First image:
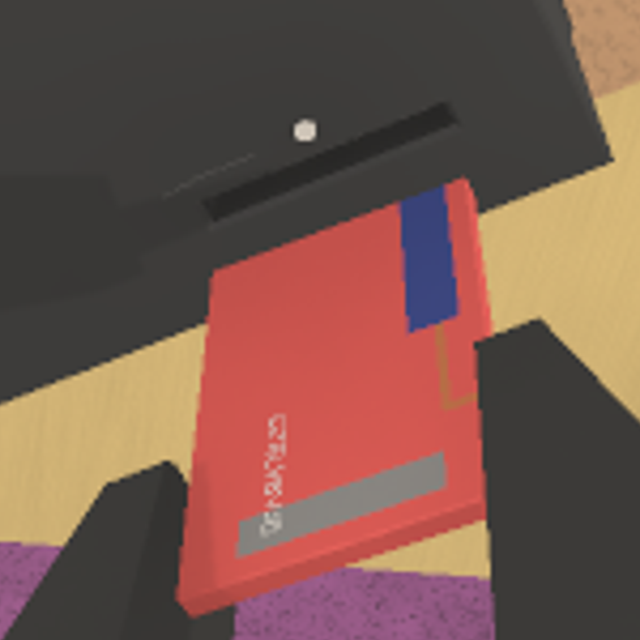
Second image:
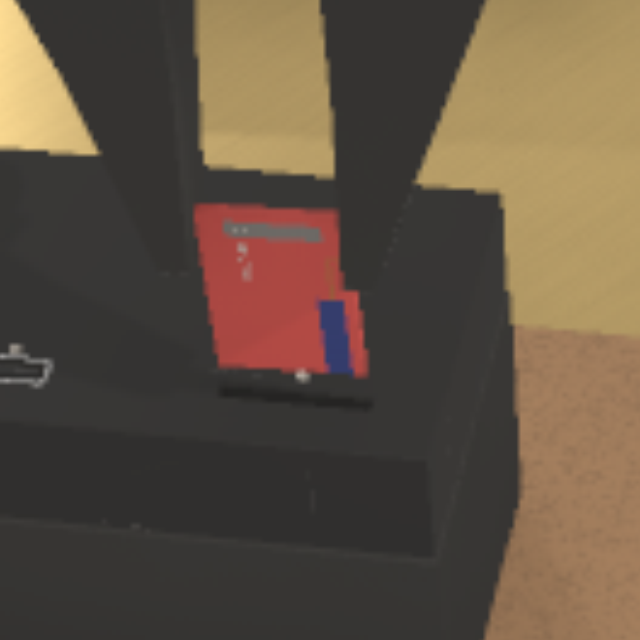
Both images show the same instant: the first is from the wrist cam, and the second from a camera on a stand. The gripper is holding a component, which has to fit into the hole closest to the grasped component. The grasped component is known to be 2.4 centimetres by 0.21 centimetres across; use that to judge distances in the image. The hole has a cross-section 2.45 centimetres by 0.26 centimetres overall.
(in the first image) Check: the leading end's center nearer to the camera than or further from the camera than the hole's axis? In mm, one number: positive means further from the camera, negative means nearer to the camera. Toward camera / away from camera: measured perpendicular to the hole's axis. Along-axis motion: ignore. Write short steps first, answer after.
The first image: leading end at (342, 232), hole at (327, 167)
The second image: leading end at (293, 367), hole at (296, 396)
Let g be the gap along the axis, d the offset away from the first image's camera, and s the offset to the right in the first image
s ≈ 1.0 mm
In the first image it looks 5.6 mm out along the axis: 0.61 g + 0.79 d = 5.6
In the second image it looks 4.7 mm out along the axis: 0.74 g - 0.52 d - 0.42 s = 4.7
Solving: g = 7.7 mm, d = 1.1 mm
Answer: 1.1
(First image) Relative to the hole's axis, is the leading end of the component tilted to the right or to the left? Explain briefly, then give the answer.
Leading end at (342, 232)
30 mm back along its center line: (344, 530)
If it were straight, that would be at (360, 529)
The difference has a component of 15.8 px to the left
At about 14.82 px/mm, that's 15.8 / 14.82 = 1.1 mm
Its tail end leans asin(1.1 / 30) = 2° that way, so its leading end points to the right
Answer: Right
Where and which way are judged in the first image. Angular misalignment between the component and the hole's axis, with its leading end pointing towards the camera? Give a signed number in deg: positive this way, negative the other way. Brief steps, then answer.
If it were straight, the component would be seen about 40° from end-on
It's seen about 41° from end-on
Its tail end leans 41 - 40 = 1° further from the camera, so its leading end points nearer to the camera
Answer: 1
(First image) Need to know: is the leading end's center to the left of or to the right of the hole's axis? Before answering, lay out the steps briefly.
Leading end at (342, 232), hole at (327, 167)
Gap along the axis ≈ 7.7 mm
Pushed straight in, it lands at (338, 176)
Its miss has a component of 10.6 px to the right
Scale that way ≈ 10.92 px/mm
Offset = 10.6 / 10.92 = 1.0 mm
Answer: Right
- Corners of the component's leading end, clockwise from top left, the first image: (213, 270), (464, 175), (473, 193), (224, 287)
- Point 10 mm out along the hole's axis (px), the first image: (331, 240)
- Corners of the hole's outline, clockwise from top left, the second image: (224, 383), (371, 397), (368, 408), (220, 394)
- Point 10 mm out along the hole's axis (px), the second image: (291, 350)
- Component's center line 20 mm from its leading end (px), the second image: (278, 270)
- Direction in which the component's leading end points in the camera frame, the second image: [0.01, 0.70, 0.71]
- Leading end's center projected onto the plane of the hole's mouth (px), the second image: (296, 402)
